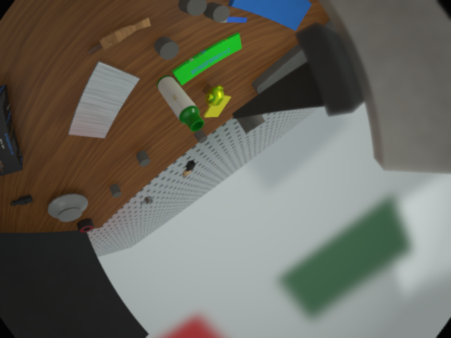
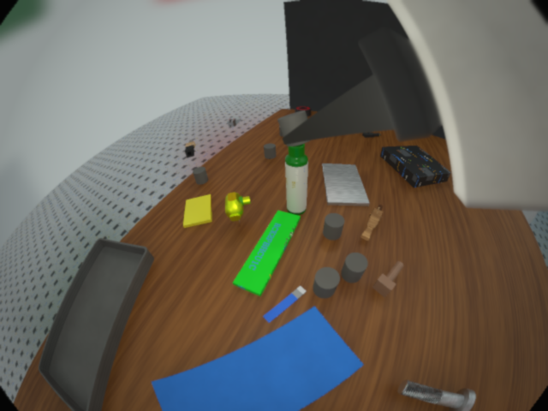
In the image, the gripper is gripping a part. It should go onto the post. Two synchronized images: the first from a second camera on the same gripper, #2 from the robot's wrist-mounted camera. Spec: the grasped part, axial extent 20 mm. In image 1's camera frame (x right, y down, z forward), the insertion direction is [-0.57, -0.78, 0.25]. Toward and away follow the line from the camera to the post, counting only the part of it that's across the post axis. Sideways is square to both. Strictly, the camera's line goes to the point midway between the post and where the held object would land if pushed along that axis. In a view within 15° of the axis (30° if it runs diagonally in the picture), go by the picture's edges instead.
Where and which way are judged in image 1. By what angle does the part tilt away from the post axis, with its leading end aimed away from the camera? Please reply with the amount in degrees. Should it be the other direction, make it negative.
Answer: -19

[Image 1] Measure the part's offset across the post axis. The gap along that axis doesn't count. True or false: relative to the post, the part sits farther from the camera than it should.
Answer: False

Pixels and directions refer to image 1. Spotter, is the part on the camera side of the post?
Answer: Yes
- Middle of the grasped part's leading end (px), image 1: (242, 108)
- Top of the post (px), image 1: (197, 126)
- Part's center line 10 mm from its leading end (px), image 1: (249, 117)
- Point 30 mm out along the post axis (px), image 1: (214, 148)
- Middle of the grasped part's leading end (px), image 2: (300, 141)
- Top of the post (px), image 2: (296, 144)
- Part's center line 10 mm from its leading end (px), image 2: (295, 128)
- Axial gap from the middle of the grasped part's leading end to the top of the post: 22 mm
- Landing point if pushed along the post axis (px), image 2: (300, 167)
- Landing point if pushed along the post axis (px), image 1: (227, 92)
